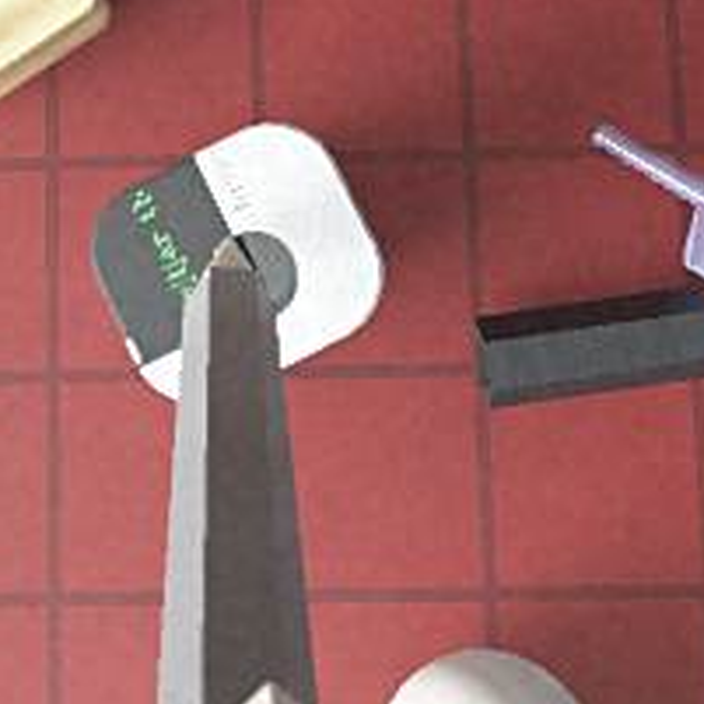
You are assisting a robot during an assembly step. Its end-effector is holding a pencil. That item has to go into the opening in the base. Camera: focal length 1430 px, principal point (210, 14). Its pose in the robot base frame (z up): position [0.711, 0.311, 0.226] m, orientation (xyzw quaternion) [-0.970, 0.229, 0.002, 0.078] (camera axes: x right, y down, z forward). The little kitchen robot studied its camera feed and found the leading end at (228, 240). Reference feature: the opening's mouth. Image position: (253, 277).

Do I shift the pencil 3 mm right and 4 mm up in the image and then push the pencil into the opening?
Not yet. That move goes the wrong way. Tilt the pencil's back end 18° up in the image, pivoting on its leading end. Move the pencil 3 mm right and 4 mm down in the image. Then guide it straight in.

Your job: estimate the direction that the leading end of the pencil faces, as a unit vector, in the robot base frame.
[0.11, 0.29, -0.95]

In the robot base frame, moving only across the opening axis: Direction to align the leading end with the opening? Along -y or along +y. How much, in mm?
-y, 5 mm

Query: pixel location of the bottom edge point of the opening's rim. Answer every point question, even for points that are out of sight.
(253, 324)

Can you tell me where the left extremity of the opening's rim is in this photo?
(207, 276)

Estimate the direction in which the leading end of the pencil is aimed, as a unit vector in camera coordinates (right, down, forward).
[0.01, -0.17, 0.99]

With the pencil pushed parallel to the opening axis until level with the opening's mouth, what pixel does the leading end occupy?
(229, 240)
